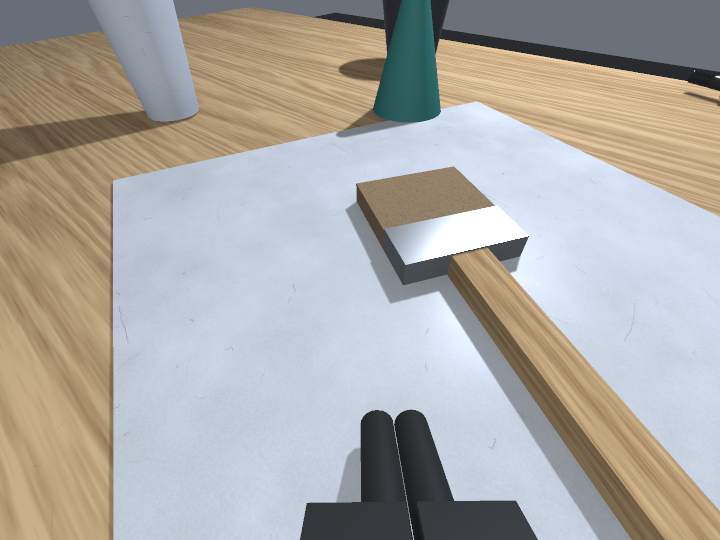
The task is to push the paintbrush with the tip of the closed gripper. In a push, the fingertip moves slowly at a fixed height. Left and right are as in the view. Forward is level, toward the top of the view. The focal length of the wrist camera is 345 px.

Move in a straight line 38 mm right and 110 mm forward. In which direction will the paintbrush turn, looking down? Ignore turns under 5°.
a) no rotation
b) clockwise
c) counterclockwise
b
